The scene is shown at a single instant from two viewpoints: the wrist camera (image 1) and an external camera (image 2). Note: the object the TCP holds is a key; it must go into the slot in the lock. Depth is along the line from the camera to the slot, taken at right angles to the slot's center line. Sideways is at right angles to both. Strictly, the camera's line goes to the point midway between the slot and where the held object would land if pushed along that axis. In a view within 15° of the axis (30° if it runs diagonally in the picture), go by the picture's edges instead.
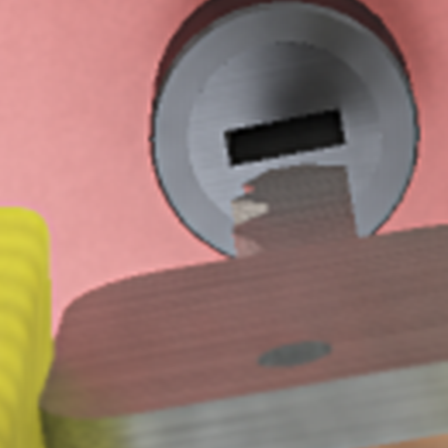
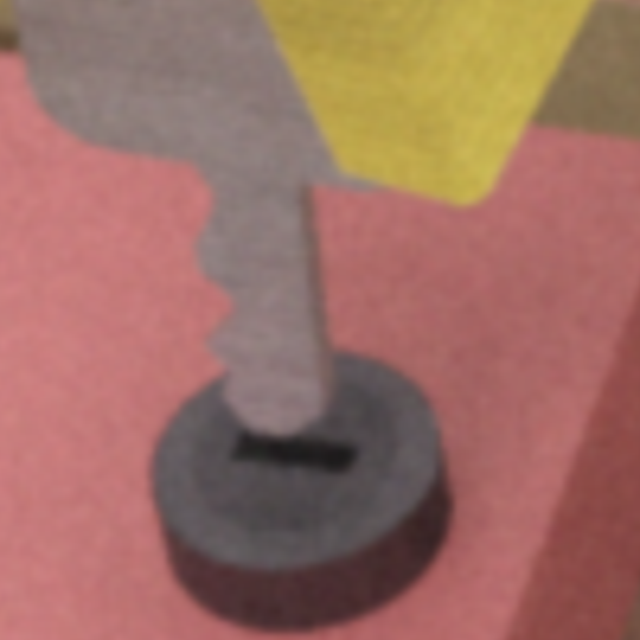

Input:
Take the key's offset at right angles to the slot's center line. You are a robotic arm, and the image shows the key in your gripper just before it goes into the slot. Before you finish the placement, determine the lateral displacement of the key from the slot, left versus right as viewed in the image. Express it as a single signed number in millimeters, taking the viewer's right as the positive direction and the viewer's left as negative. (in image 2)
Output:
-0.8 mm

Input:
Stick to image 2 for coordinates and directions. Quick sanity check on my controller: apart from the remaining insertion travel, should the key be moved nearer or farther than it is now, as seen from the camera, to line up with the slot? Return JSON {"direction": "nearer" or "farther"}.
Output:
{"direction": "farther"}

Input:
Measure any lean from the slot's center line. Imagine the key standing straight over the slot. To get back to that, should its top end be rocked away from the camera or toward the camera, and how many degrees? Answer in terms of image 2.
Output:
Toward the camera, 5 degrees.

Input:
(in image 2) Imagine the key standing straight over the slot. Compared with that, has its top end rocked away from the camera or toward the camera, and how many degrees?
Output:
Away from the camera, 5 degrees.

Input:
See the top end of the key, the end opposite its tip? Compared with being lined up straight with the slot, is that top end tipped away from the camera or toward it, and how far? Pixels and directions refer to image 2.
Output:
Away from the camera, 5 degrees.

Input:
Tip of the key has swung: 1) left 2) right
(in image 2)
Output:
1

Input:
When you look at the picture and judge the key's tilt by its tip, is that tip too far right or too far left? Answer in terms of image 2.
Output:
The tip is too far left.

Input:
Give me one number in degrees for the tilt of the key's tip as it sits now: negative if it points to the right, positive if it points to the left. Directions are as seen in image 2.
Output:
+3°
